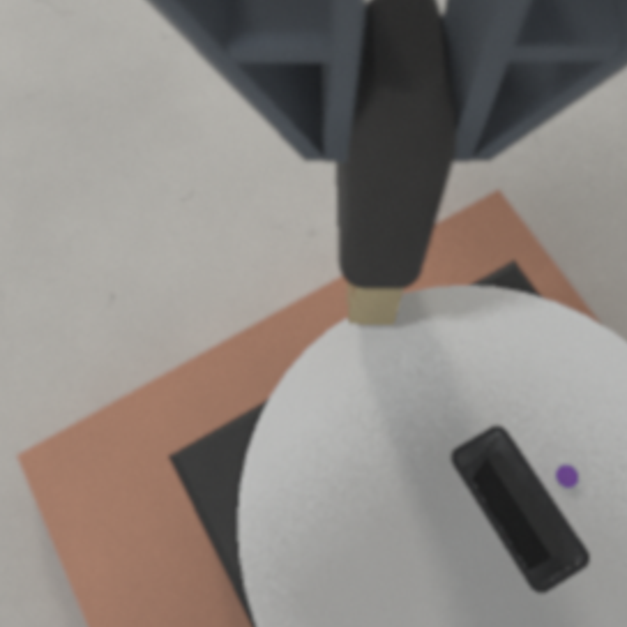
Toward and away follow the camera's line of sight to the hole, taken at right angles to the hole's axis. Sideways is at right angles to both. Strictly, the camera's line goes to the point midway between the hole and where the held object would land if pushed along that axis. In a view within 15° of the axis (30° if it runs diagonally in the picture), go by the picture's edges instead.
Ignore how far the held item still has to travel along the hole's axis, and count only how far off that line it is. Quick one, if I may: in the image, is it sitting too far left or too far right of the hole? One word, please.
left
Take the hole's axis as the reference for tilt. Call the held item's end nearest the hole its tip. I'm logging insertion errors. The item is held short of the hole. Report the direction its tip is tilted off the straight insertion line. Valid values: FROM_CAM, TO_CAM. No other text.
TO_CAM
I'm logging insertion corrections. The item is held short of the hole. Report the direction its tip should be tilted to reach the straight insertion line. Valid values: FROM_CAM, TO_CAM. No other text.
FROM_CAM
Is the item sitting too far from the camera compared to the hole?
Yes
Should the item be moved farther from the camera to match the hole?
No
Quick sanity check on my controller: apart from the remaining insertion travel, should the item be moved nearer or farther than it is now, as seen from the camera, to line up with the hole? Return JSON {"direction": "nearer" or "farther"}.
{"direction": "nearer"}
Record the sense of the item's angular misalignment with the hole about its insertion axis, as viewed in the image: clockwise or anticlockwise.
clockwise
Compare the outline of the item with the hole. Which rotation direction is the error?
Clockwise
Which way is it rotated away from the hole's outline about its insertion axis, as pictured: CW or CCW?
CW
